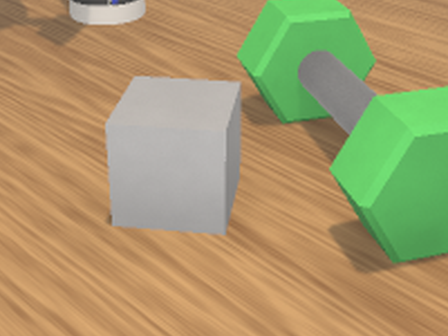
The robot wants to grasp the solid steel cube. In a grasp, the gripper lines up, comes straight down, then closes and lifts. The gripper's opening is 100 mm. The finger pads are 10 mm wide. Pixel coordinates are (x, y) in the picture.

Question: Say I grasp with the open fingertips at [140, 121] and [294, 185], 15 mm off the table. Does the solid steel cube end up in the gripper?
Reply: No.
